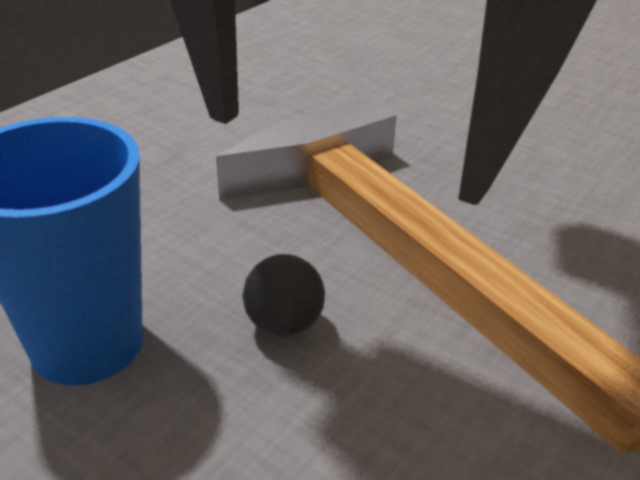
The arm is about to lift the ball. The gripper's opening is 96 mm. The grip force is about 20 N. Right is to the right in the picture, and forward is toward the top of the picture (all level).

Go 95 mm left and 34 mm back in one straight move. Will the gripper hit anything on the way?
Yes.
